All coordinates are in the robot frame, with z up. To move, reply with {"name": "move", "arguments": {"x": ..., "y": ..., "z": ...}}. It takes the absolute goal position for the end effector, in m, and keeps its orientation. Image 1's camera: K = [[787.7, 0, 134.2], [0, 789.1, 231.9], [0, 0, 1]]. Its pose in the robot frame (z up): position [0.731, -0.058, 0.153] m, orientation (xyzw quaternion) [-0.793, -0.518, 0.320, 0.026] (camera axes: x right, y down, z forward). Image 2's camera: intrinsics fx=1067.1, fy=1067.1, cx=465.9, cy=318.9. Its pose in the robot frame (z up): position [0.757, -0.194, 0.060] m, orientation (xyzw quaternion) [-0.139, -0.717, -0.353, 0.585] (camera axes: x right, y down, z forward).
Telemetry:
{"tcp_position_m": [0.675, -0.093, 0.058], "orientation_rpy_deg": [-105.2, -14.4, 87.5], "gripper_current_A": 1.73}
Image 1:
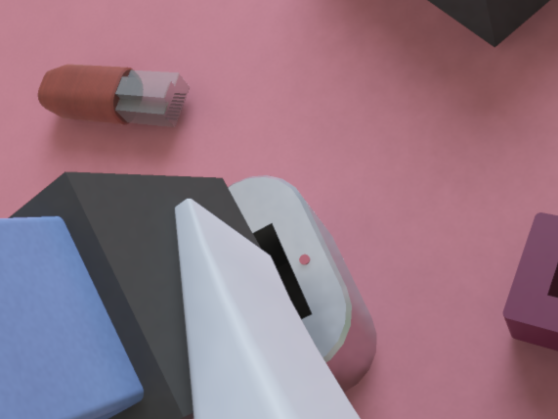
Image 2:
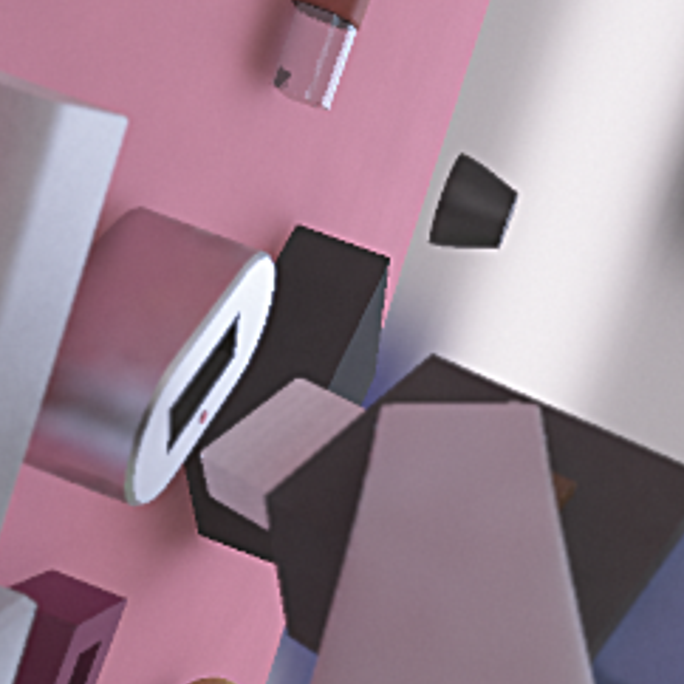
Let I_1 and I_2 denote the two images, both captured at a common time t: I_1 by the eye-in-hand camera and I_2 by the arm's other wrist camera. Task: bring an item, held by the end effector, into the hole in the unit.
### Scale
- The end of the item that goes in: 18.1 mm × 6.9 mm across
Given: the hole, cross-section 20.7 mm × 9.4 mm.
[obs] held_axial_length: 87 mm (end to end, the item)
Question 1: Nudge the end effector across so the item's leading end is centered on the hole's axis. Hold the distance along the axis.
{"name": "move", "arguments": {"x": 0.669, "y": -0.093, "z": 0.058}}
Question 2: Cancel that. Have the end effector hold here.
{"name": "move", "arguments": {"x": 0.675, "y": -0.093, "z": 0.058}}
